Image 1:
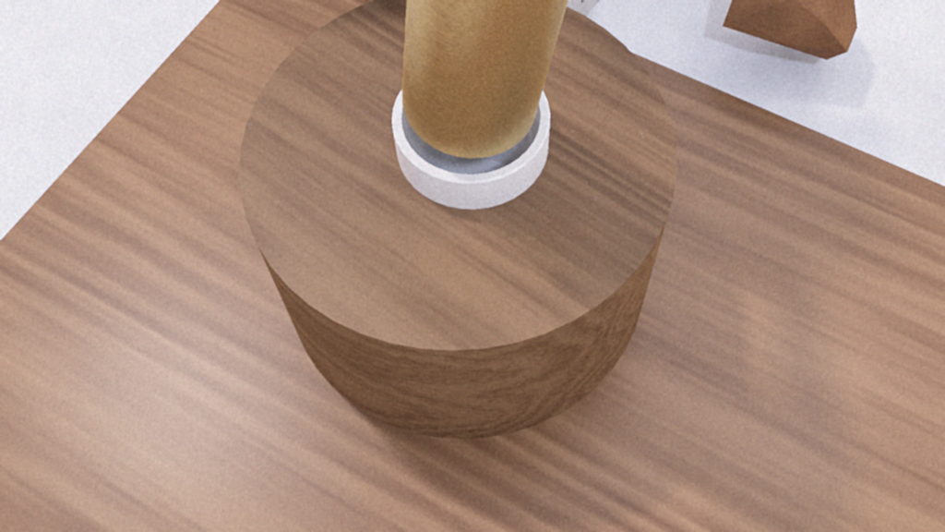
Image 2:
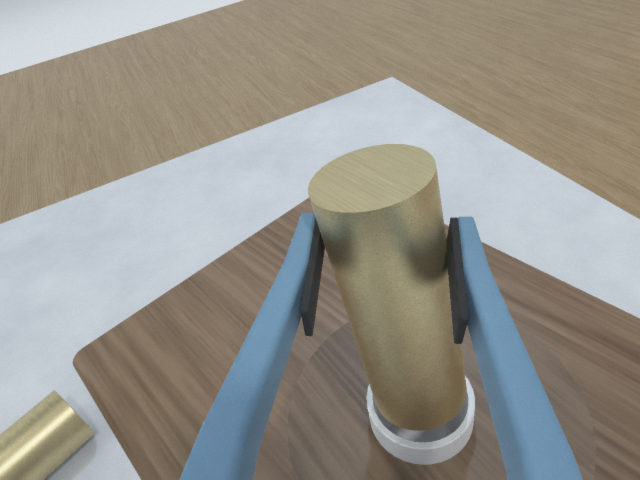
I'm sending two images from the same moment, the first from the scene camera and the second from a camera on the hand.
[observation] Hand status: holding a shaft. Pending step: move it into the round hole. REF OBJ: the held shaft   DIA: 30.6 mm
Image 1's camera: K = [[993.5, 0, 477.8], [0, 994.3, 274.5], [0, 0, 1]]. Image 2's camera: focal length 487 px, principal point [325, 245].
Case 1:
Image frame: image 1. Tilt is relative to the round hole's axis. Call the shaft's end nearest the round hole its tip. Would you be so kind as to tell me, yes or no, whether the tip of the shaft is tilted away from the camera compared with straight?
Yes
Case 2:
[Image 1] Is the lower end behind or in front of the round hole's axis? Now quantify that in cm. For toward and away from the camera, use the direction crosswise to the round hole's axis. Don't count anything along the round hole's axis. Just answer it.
behind, 0.04 cm
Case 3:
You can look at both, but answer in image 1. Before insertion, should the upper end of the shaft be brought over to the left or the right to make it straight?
left
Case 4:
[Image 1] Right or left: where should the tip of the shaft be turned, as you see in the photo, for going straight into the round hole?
right
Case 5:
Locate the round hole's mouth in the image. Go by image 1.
[470, 115]
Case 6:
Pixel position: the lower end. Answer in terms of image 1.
[469, 98]
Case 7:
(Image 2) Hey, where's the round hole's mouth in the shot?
[419, 396]
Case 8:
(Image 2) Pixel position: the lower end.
[419, 388]
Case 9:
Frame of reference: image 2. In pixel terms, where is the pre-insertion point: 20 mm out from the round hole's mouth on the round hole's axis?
[417, 363]
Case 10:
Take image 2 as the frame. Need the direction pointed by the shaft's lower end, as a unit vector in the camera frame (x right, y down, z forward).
[0.25, 0.78, 0.57]
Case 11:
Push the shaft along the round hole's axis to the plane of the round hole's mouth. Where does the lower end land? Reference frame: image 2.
[419, 397]
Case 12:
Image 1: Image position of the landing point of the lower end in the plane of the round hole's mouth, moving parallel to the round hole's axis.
[470, 114]
